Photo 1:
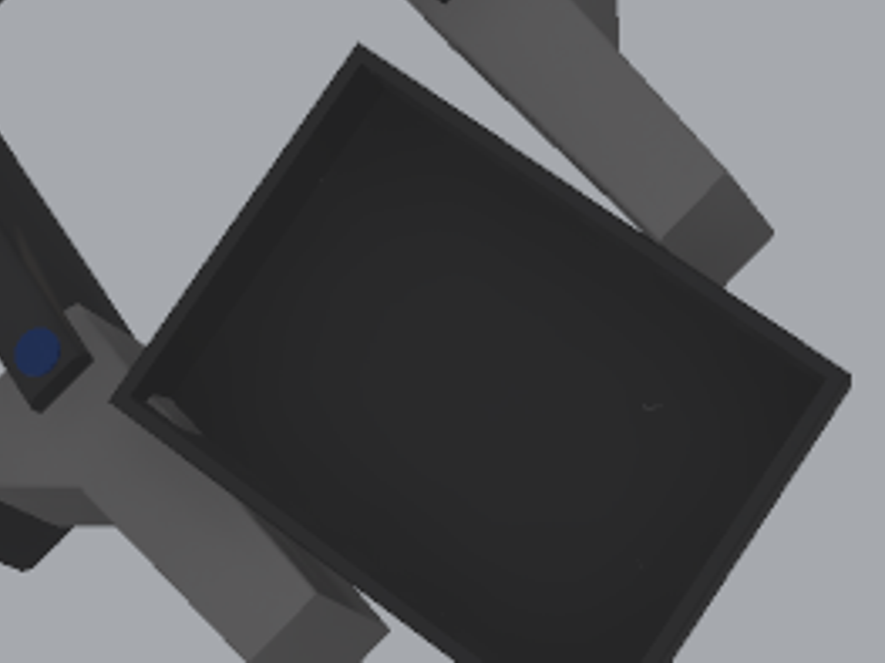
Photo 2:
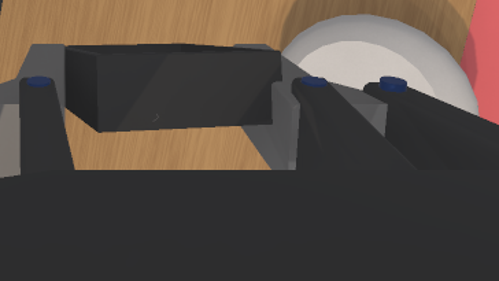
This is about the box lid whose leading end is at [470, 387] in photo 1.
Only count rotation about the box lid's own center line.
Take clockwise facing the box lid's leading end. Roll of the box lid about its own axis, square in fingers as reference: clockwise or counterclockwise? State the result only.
counterclockwise

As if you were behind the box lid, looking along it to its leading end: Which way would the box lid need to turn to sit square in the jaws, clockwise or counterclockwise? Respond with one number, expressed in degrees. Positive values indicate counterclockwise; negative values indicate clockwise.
10
